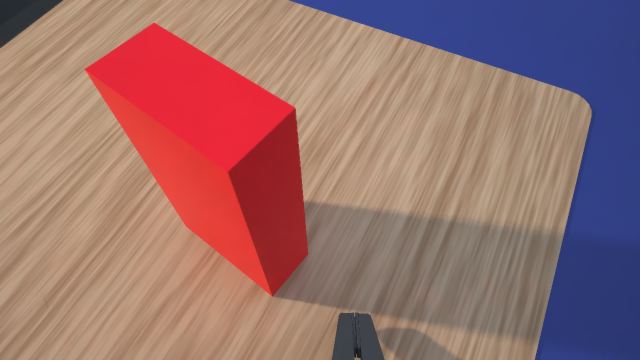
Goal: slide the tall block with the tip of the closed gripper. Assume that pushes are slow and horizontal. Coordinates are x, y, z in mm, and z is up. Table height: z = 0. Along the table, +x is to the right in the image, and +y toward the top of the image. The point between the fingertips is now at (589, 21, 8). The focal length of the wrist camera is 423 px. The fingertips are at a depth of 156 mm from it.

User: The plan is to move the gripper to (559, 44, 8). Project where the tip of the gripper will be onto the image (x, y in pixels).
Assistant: (276, 256)

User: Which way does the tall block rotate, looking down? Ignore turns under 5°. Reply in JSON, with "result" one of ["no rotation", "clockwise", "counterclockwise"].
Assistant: {"result": "no rotation"}

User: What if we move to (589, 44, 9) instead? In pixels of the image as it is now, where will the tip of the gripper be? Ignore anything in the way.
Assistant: (352, 255)
